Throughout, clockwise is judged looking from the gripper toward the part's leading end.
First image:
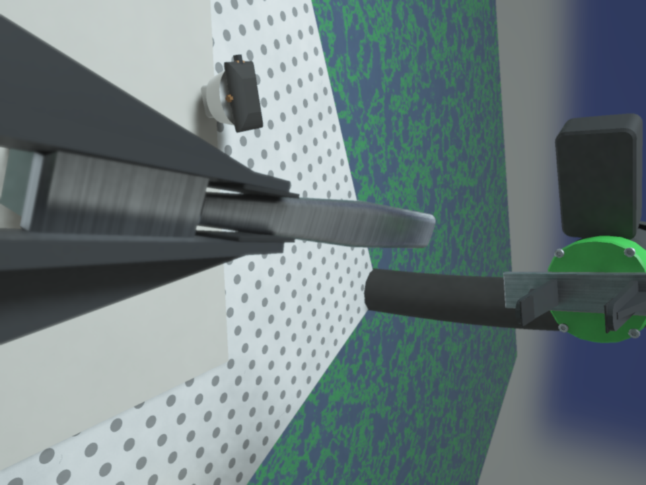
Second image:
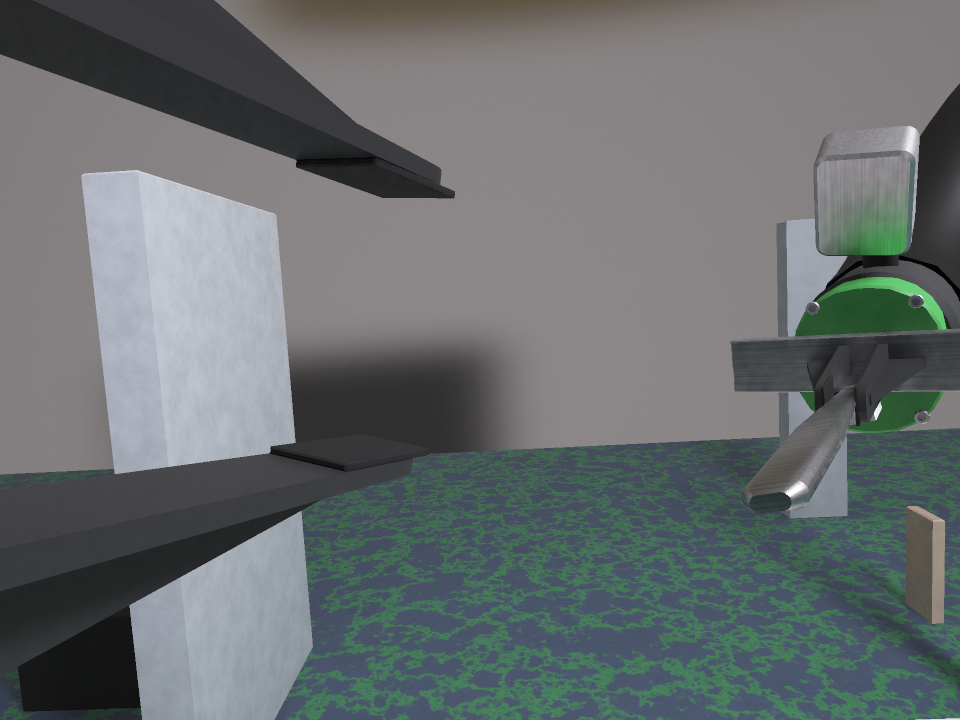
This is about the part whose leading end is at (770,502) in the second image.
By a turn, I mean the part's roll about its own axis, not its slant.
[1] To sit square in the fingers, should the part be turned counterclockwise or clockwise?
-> counterclockwise

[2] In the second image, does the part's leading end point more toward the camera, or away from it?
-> toward
